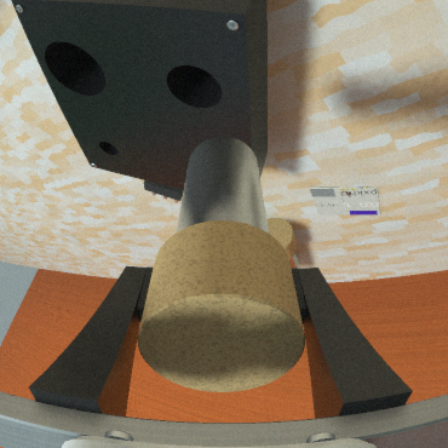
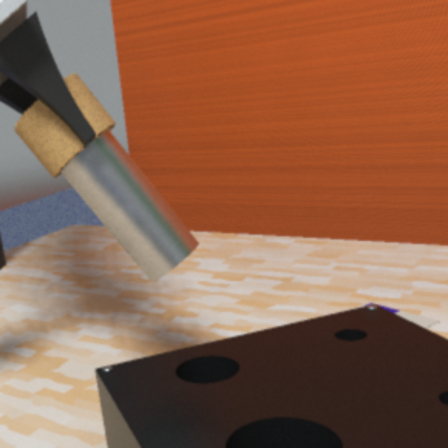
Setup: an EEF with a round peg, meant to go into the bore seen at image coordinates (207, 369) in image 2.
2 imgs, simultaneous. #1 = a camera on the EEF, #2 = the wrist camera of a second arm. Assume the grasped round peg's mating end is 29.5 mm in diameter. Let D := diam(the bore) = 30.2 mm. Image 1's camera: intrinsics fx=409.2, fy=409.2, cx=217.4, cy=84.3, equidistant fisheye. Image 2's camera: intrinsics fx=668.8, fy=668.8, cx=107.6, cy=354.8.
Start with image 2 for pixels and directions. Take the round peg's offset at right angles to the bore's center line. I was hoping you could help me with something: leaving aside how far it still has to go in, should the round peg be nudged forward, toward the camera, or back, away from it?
forward
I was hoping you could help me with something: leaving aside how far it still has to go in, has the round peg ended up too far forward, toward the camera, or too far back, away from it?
back
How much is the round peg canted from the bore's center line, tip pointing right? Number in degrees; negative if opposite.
33
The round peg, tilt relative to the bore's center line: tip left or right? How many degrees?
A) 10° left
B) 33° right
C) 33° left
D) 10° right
B
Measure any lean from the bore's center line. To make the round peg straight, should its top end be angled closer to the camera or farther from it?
It should be angled closer to the camera.
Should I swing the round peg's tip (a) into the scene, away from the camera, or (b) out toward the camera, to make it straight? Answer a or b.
a
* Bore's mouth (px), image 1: [193, 87]
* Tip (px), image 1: [223, 168]
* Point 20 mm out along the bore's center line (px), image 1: [180, 116]
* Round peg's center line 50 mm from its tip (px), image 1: [222, 238]
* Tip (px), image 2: [174, 262]
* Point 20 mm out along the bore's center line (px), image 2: [203, 330]
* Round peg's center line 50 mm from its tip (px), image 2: [108, 180]
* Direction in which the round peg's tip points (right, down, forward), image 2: [0.64, 0.75, 0.17]
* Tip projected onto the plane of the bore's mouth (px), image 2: [183, 348]
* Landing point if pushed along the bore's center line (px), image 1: [248, 93]
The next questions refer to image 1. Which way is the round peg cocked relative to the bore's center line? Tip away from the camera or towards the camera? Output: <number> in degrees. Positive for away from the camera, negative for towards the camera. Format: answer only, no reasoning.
33
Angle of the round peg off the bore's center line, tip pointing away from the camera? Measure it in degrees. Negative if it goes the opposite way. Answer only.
33
